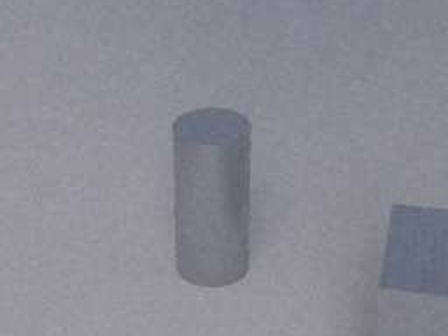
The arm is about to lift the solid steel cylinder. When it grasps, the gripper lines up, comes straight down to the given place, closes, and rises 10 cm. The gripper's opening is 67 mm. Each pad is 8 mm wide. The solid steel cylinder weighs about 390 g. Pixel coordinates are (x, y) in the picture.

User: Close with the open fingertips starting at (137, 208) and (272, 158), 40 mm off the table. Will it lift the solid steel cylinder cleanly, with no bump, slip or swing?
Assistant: Yes.
